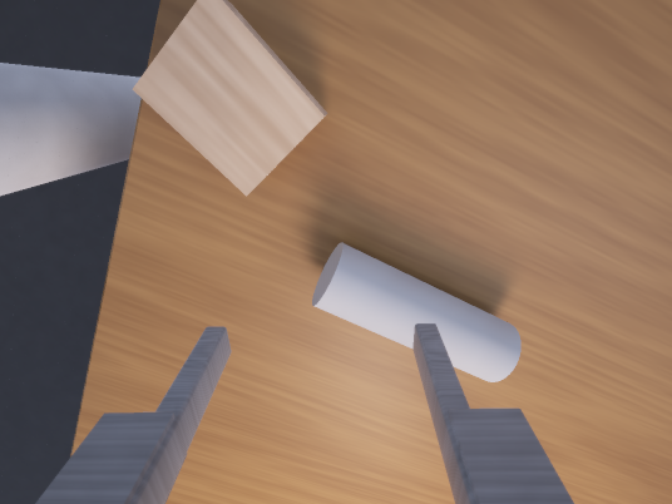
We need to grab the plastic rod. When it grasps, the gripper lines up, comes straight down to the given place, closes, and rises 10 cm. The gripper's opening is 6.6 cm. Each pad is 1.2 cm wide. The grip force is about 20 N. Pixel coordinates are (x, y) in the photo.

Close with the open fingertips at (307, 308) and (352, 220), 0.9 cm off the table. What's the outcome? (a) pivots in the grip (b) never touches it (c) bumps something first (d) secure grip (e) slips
d
